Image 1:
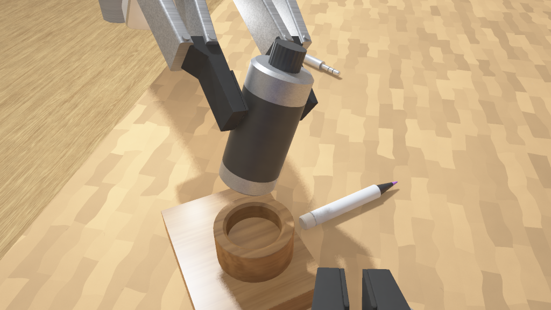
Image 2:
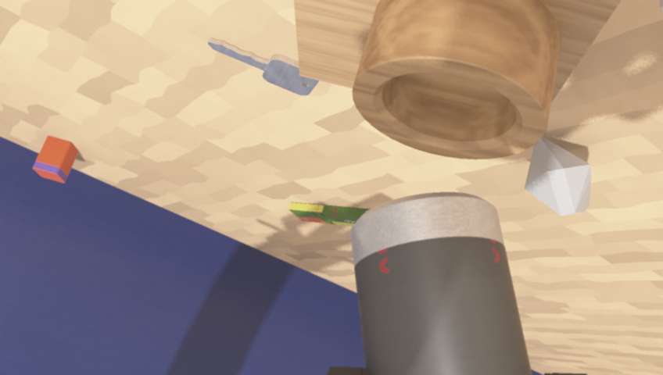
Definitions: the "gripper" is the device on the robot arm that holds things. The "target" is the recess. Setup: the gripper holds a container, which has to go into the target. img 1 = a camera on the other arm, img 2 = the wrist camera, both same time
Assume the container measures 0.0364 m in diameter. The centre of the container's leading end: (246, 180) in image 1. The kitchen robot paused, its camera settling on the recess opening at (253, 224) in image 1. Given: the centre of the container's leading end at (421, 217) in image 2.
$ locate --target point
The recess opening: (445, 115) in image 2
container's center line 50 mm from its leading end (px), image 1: (269, 109)
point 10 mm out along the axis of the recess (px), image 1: (253, 214)
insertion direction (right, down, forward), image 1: [0.00, 0.77, 0.64]
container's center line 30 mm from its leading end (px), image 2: (441, 338)
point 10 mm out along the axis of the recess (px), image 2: (438, 146)
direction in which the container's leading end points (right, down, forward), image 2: [-0.10, -0.92, 0.39]
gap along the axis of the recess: 33.9 mm
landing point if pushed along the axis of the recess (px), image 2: (449, 101)
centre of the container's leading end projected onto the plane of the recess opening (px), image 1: (248, 216)
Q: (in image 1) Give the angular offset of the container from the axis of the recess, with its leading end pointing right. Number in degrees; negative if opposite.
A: -19
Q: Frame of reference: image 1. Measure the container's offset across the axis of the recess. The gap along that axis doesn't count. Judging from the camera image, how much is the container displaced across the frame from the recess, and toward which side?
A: 3.2 mm toward the left
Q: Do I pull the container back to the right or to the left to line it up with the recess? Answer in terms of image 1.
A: right
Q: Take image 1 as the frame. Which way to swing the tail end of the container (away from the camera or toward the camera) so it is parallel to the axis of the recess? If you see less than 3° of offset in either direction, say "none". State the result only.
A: toward
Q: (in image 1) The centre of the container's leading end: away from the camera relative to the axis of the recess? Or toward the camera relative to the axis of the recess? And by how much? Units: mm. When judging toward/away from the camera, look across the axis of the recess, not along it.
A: away, 7.2 mm
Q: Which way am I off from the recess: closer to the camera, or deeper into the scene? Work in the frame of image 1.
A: Deeper into the scene.
